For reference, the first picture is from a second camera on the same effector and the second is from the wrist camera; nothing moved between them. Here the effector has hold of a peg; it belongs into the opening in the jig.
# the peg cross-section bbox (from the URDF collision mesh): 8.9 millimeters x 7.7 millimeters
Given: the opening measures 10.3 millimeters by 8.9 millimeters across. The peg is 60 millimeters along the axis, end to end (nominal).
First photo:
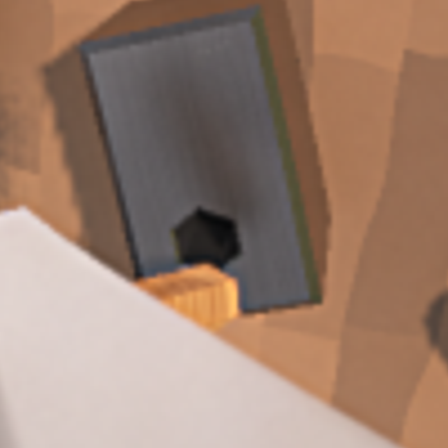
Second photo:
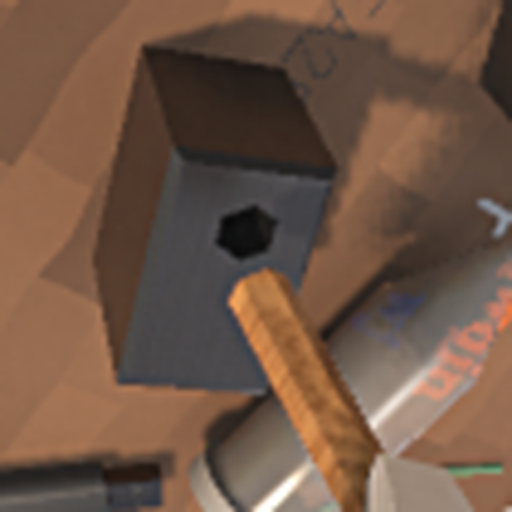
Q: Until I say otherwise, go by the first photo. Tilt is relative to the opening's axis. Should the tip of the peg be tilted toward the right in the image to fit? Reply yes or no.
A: no
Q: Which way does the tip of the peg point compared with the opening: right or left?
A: Right
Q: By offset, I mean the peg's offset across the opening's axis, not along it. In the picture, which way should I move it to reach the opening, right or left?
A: left
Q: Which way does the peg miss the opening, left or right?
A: right
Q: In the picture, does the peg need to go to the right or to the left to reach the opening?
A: It needs to go to the left.
